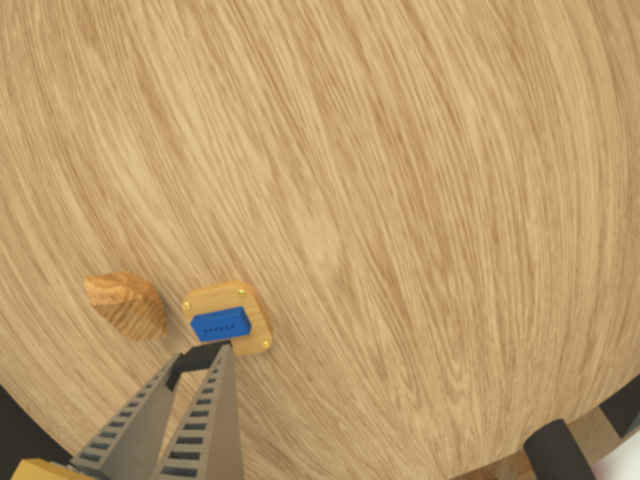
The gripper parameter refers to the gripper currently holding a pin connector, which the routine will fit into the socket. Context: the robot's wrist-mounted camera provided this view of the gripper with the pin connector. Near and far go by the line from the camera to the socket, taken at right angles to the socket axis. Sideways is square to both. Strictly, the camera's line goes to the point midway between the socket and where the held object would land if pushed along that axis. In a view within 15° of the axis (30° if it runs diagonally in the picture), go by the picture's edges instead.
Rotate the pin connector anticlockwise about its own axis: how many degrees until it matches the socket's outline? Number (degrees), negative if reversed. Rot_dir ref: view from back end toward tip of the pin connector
-2
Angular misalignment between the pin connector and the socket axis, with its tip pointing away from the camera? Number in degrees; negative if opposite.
14
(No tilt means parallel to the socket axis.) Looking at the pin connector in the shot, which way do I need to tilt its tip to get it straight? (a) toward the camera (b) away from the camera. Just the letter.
a
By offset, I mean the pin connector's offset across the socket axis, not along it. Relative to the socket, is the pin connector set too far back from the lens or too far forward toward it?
Too far forward toward the lens, 1.8 mm.
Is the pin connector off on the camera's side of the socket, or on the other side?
the camera's side
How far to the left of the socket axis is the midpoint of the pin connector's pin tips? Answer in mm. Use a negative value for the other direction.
-1.9
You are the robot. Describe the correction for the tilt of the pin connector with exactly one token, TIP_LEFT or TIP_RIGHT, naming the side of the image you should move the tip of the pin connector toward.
TIP_LEFT
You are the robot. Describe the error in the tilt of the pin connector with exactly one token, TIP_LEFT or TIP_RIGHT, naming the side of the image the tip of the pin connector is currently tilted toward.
TIP_RIGHT
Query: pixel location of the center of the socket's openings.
(218, 329)
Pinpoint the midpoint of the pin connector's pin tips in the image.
(217, 342)
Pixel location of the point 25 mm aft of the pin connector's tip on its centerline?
(197, 363)
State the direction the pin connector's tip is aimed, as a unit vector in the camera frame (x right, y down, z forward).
[0.06, -0.10, 0.99]
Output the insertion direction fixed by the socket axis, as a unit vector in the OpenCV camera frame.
[0.00, -0.40, 0.92]
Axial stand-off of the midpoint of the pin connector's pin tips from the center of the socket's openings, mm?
11.4 mm
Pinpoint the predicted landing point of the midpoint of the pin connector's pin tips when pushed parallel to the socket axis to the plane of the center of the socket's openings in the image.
(222, 328)
